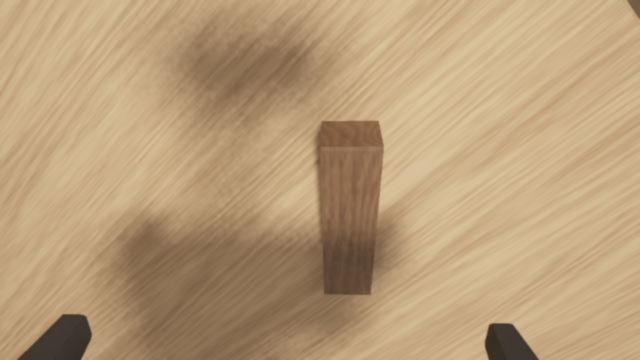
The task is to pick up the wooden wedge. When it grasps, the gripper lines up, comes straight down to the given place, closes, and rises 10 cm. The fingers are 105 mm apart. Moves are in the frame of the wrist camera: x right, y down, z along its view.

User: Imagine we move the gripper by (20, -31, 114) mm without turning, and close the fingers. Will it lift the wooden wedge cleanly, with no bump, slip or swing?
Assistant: Yes

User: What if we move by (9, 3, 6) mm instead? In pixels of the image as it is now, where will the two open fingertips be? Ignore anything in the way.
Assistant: (131, 330) and (512, 338)

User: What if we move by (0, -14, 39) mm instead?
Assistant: (142, 250) and (447, 256)

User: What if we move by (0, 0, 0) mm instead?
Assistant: (89, 324) and (486, 333)

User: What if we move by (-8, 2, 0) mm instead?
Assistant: (60, 331) and (457, 340)
